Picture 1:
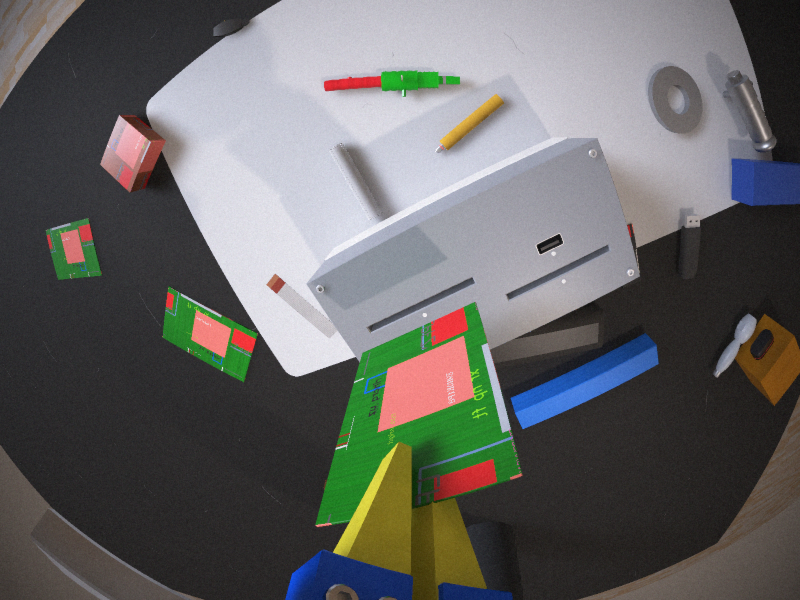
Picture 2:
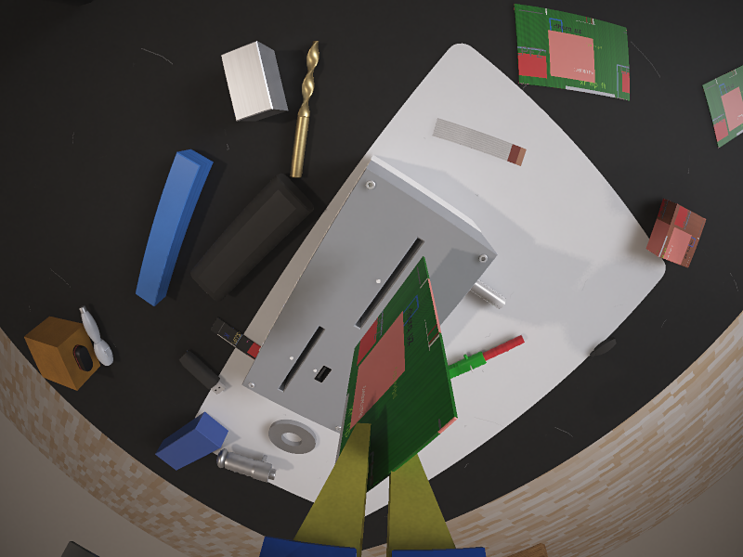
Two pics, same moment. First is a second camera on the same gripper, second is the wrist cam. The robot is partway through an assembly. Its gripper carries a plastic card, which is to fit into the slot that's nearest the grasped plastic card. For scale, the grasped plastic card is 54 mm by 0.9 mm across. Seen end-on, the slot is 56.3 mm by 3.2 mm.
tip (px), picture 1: (417, 329)
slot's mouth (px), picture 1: (419, 306)
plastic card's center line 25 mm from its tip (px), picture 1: (415, 362)
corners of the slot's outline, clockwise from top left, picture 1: (367, 327), (472, 277), (475, 283), (370, 332)
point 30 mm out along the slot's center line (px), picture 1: (418, 338)
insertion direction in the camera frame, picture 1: [0.06, -0.41, 0.91]
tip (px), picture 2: (387, 305)
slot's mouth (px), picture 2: (387, 286)
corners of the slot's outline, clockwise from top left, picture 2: (417, 238), (423, 241), (360, 328), (354, 325)
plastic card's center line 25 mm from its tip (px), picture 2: (386, 338)
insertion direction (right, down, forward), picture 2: [0.06, -0.42, 0.91]
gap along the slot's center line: 21.3 mm
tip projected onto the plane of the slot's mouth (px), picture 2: (388, 284)
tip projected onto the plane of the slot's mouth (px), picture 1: (418, 307)

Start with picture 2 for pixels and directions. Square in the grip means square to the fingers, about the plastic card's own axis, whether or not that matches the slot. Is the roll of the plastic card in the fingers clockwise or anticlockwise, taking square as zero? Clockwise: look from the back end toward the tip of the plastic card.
clockwise

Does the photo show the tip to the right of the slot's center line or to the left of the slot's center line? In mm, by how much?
0.4 mm right

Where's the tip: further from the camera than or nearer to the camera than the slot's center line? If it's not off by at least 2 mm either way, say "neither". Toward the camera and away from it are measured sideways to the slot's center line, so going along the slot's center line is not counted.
neither

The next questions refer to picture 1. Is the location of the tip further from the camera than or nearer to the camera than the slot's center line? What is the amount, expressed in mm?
0.7 mm further

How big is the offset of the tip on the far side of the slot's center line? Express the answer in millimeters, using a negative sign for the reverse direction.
0.7
